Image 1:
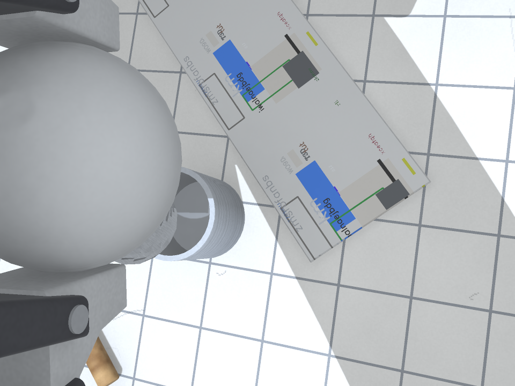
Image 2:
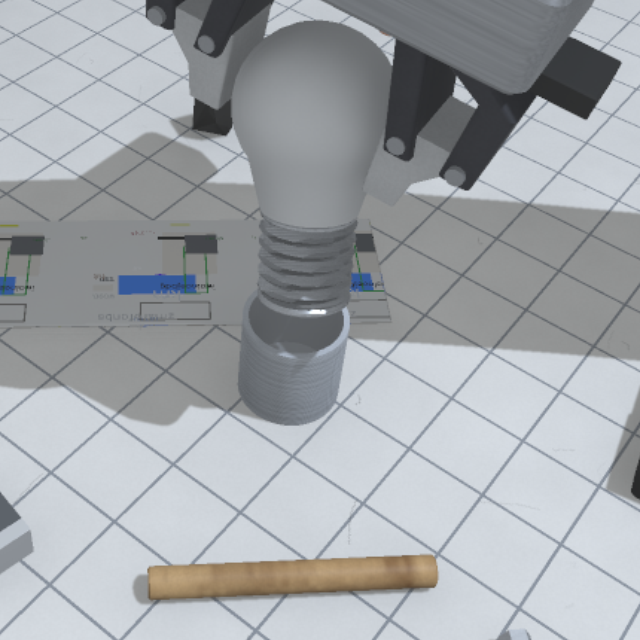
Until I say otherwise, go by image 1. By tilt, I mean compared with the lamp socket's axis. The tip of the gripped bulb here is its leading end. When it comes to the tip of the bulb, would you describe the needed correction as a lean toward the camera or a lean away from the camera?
Toward

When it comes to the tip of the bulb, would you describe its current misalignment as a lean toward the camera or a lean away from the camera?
Away

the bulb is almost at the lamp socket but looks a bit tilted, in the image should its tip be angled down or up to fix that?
its tip should be angled up.

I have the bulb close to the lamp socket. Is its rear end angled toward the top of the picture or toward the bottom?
Top

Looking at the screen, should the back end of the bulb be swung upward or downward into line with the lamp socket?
downward

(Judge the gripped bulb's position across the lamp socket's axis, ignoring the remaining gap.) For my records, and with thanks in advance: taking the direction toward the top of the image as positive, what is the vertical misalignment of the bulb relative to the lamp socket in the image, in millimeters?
-4 mm

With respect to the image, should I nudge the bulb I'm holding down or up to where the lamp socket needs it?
up

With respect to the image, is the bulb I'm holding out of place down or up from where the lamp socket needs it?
down

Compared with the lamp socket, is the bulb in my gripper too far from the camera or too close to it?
It's too far from the camera.
